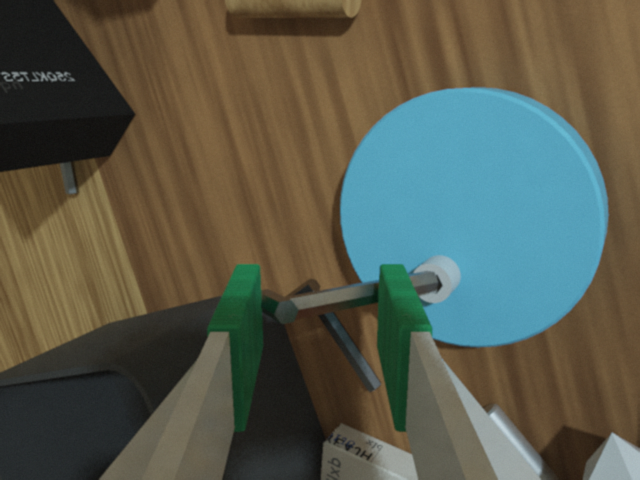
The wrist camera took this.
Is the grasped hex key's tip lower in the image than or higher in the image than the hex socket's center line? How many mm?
Higher, 1.7 mm
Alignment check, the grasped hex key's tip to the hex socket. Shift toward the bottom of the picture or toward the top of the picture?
Down
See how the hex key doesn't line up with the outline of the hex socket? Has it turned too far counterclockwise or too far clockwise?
counterclockwise
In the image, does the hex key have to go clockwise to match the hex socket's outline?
Yes.
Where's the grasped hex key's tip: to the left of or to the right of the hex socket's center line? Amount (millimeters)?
Right, 0.9 mm
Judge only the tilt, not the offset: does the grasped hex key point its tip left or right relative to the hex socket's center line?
Right
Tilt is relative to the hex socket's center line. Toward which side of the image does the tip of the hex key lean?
Right
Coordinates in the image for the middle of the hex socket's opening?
(431, 283)
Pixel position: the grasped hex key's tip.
(432, 280)
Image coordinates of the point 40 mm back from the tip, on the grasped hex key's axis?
(297, 306)
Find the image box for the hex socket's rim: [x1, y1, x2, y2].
[420, 272, 442, 294]
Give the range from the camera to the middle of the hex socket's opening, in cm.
14.9 cm
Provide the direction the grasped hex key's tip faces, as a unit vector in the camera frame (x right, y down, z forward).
[0.91, -0.13, 0.39]
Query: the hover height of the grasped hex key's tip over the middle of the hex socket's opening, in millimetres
1.9 mm
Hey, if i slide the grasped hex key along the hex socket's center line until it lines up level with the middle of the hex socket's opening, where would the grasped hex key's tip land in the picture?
(434, 278)
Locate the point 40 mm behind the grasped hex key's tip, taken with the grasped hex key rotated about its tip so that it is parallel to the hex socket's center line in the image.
(368, 341)
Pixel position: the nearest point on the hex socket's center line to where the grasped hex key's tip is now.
(428, 285)
